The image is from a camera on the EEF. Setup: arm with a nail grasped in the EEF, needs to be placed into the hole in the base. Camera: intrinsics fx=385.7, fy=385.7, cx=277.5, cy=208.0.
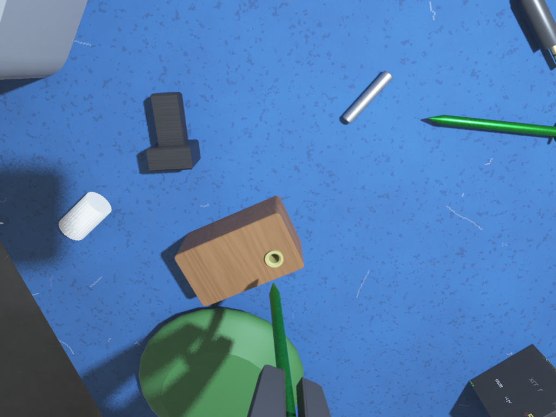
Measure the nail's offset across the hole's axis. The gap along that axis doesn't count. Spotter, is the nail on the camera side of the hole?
No
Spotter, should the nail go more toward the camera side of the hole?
Yes
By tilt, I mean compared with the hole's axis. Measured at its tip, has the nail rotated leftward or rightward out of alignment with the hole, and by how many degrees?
Leftward, 4.9°
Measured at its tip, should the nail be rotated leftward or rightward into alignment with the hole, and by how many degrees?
Rightward, 4.9°
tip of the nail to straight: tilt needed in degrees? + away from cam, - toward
+9.3°
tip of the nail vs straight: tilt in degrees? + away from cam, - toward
-9.3°
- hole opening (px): (274, 259)
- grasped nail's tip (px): (273, 283)
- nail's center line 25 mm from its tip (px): (277, 318)
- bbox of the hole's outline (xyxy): [269, 254, 279, 264]
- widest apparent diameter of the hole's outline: 10 px
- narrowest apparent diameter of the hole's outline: 9 px
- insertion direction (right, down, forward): [0.00, -0.34, 0.94]
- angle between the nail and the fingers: 10.5°
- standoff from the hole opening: 15.8 mm
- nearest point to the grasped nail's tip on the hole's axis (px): (274, 273)
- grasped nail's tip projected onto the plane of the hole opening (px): (273, 268)
